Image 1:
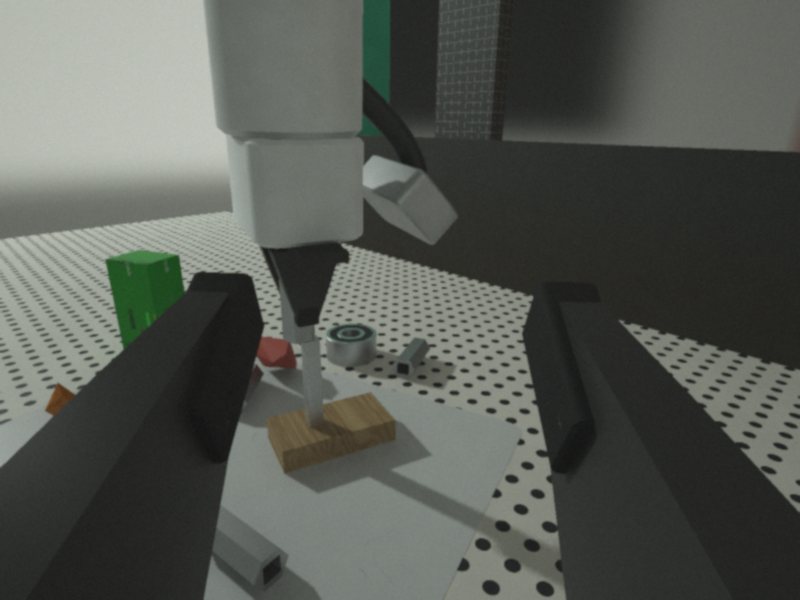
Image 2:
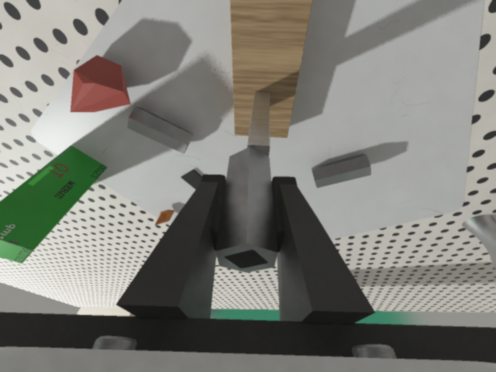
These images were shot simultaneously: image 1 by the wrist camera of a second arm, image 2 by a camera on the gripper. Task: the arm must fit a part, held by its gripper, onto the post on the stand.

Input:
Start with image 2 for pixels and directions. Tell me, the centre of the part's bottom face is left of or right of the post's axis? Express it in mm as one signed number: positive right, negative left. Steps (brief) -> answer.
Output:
Leading end at (249, 165), post at (258, 154)
Gap along the axis ≈ 0.6 mm
Pushed straight on, it lands at (249, 164)
Its miss has a component of 7.7 px left
Scale that way ≈ 2.27 px/mm
Offset = 7.7 / 2.27 = 3.4 mm
Answer: -3.4

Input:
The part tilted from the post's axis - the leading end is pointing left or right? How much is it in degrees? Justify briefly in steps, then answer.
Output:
Leading end at (249, 165)
30 mm back along its center line: (247, 221)
If it were straight, that would be at (243, 220)
The difference has a component of 4.5 px right
At about 2.93 px/mm, that's 4.5 / 2.93 = 1.5 mm
Its rear end leans asin(1.5 / 30) = 3° that way, so its leading end points left
Answer: 3° left

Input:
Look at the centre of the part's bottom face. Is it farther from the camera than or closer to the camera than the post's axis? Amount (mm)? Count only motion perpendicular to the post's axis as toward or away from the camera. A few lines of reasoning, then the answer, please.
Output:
Image 2: leading end at (249, 165), post at (258, 154)
Image 1: leading end at (299, 337), post at (310, 338)
Let g be the gap along the axis, d the offset away from image 2's camera, and s the offset to the right in image 2
s ≈ -3.4 mm
In image 2 it looks 4.8 mm out along the axis: 0.59 g + 0.81 d + 0.03 s = 4.8
In image 1 it looks 1.3 mm out along the axis: 0.91 g - 0.11 d - 0.4 s = 1.3
Solving: g = 0.6 mm, d = 5.6 mm
Answer: 5.6 mm farther

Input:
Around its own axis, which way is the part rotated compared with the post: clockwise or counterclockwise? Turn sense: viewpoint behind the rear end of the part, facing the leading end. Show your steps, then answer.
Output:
Across its leading end, its midline runs from (232, 172) to (268, 156)
Matched to the post, that would run from (228, 164) to (270, 165)
So it's rolled about 31° counterclockwise
Answer: Counterclockwise

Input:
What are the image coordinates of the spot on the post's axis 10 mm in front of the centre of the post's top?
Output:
(257, 169)

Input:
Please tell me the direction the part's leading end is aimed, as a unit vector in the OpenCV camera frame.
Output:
[0.02, -0.71, 0.70]

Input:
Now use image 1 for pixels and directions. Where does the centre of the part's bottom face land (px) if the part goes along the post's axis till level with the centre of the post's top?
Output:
(299, 338)

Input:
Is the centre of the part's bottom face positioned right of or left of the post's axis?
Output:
Left

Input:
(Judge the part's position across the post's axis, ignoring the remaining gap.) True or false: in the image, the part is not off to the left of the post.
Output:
False
